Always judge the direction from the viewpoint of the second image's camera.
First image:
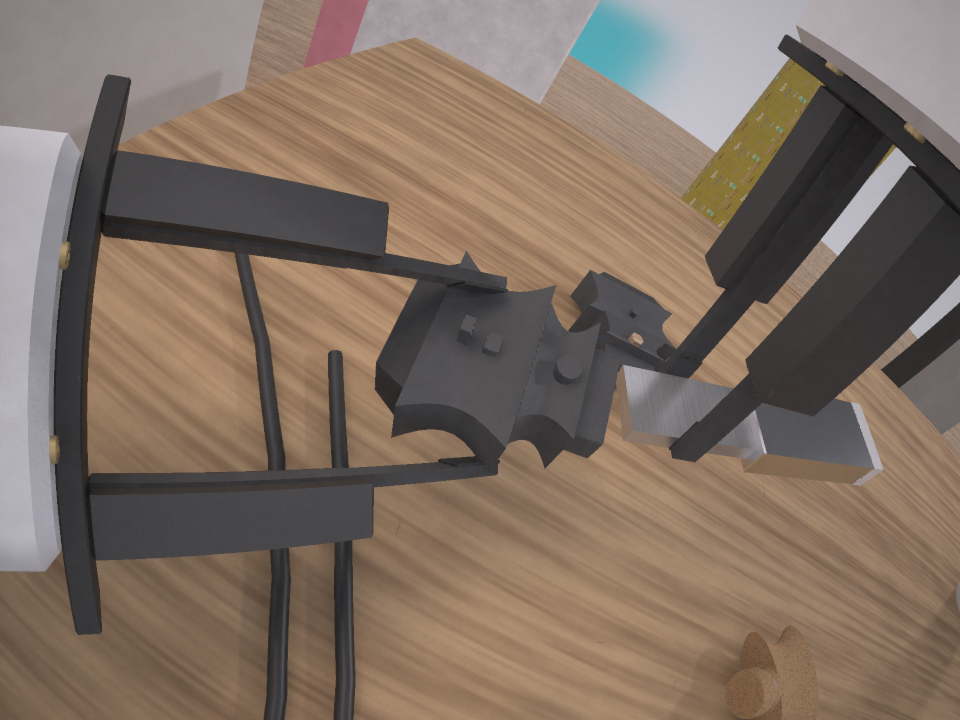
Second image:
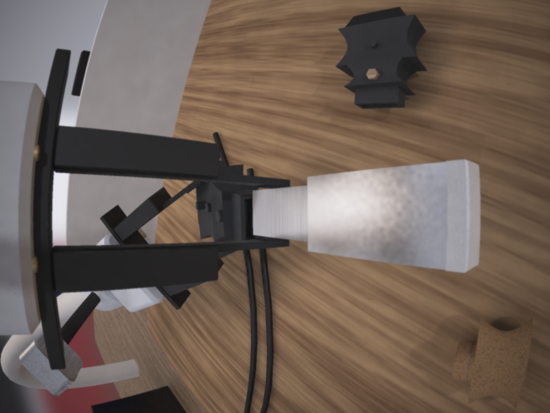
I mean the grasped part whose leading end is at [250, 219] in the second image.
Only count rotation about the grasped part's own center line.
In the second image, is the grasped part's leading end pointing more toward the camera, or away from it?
Toward
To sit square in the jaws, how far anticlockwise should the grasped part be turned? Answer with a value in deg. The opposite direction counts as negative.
29.9
